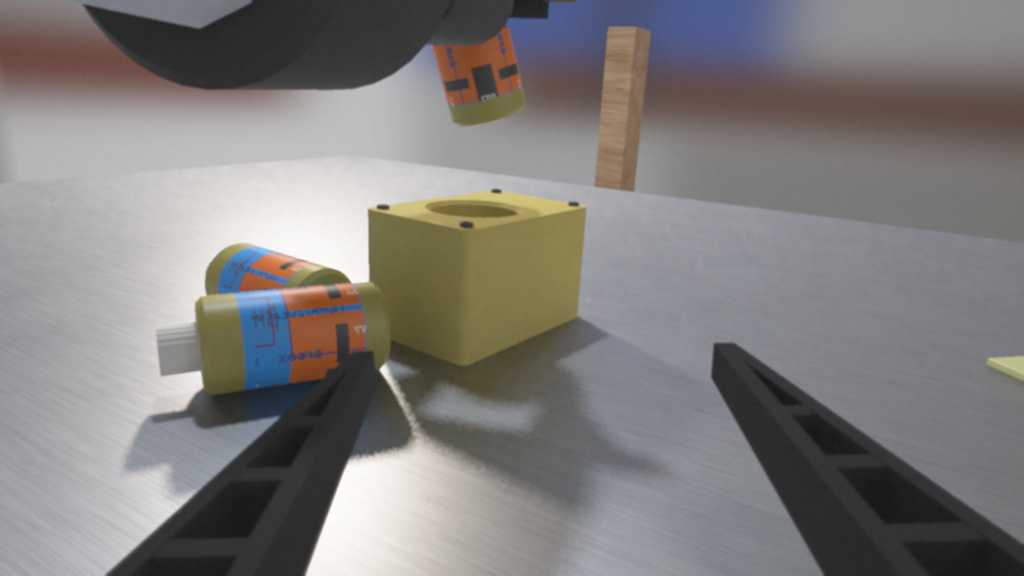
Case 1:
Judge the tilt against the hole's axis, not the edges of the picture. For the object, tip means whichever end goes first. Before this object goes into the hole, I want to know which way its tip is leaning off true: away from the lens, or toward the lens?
Away from the lens
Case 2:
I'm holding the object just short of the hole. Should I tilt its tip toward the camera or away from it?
Toward the camera.
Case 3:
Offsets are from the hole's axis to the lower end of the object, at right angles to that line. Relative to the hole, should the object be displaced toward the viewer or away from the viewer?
Toward the viewer
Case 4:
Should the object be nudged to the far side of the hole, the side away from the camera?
No
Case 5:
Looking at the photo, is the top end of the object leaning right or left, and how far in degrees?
Left, 17°
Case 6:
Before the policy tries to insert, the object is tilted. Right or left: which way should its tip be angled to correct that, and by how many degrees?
Left, 17 degrees
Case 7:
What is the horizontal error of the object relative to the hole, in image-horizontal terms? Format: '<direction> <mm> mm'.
right 5 mm
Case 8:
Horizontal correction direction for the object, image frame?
left
